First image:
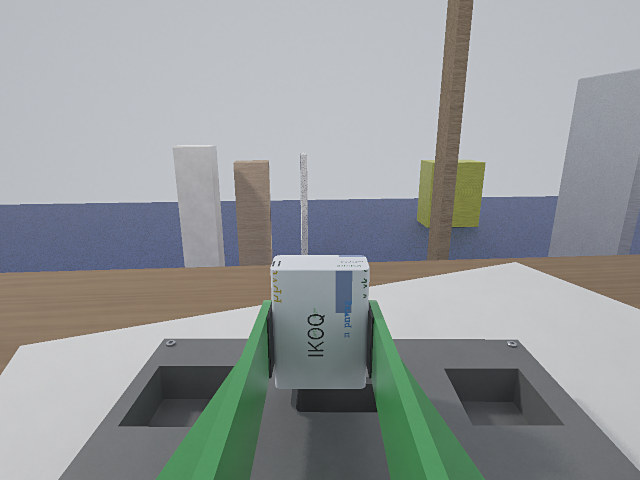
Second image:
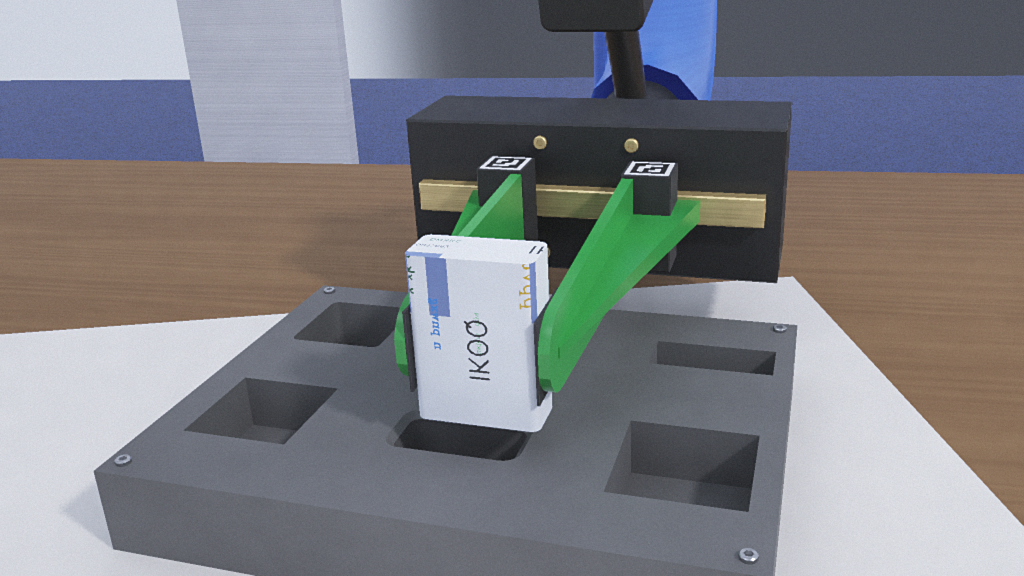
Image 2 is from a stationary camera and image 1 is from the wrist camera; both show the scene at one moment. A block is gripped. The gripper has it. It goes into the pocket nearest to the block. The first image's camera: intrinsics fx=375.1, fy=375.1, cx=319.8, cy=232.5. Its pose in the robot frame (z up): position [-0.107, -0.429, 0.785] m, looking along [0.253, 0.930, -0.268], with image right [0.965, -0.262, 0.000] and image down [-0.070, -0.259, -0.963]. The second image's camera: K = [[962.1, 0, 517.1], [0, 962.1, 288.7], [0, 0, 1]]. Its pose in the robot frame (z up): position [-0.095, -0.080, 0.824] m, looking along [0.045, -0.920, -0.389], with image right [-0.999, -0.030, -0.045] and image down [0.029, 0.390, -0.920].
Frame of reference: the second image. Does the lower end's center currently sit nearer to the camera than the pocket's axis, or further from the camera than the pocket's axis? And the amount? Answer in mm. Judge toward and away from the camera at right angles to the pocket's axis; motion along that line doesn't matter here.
2.9 mm nearer
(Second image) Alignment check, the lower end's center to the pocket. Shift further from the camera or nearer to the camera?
Further
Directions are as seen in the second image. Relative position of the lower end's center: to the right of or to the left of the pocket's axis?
Right
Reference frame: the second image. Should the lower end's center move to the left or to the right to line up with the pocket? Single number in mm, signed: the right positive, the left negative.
-7.7
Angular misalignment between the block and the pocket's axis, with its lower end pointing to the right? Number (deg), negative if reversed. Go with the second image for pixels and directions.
-0.2
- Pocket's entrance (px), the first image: (341, 393)
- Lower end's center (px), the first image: (320, 376)
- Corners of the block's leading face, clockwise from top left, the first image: (278, 364), (361, 364), (366, 389), (274, 389)
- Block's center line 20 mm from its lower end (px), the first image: (320, 330)
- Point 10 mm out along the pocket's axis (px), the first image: (341, 371)
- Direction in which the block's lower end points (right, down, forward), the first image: [0.00, 0.96, 0.27]
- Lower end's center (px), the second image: (486, 411)
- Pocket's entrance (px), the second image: (459, 433)
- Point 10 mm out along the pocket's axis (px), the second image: (457, 402)
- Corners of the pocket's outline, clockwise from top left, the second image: (413, 411), (529, 426), (511, 457), (389, 441)
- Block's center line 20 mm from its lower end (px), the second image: (482, 345)
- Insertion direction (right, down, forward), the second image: [0.04, 0.92, 0.39]
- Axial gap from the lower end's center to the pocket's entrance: 8.1 mm
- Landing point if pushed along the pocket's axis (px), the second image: (488, 437)
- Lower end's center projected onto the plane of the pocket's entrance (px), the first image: (320, 393)
